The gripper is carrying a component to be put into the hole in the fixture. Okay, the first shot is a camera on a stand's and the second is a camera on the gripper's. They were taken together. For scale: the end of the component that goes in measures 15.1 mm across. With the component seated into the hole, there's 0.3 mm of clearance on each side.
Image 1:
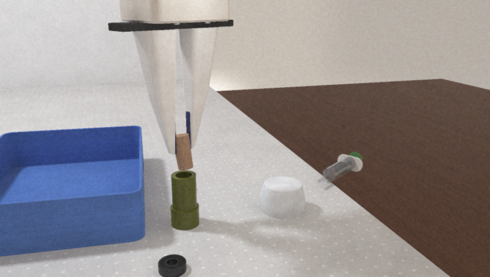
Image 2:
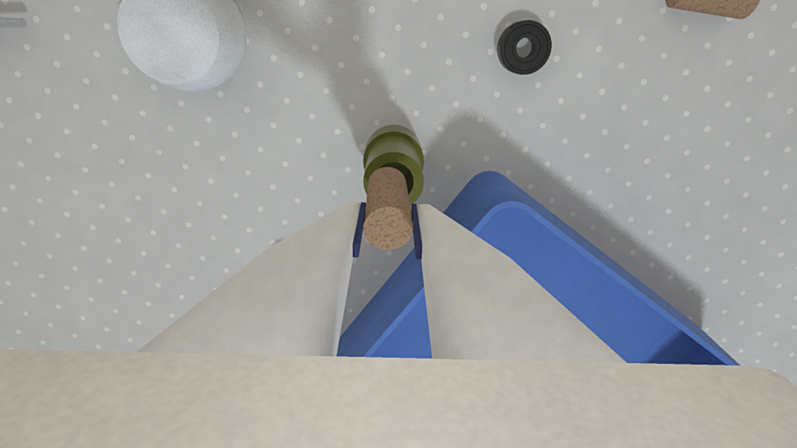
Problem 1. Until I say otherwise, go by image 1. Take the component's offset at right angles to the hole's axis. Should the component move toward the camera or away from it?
toward

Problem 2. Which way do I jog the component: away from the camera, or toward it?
toward

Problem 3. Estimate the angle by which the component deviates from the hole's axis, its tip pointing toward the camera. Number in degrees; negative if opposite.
7

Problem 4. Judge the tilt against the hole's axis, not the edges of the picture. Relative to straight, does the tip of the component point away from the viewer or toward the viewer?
toward

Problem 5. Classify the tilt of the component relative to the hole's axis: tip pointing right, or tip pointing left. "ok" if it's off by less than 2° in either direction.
right

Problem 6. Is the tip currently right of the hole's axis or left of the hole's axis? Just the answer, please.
right

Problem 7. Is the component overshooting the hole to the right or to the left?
right
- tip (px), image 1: (185, 168)
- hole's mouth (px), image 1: (183, 174)
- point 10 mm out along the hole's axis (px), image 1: (183, 165)
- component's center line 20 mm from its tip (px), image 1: (182, 147)
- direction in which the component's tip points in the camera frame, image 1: [0.14, 0.97, 0.21]
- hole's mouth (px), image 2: (393, 181)
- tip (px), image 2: (387, 184)
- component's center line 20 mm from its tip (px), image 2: (387, 210)
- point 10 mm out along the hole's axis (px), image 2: (393, 189)
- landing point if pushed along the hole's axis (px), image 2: (387, 179)
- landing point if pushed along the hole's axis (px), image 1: (186, 174)
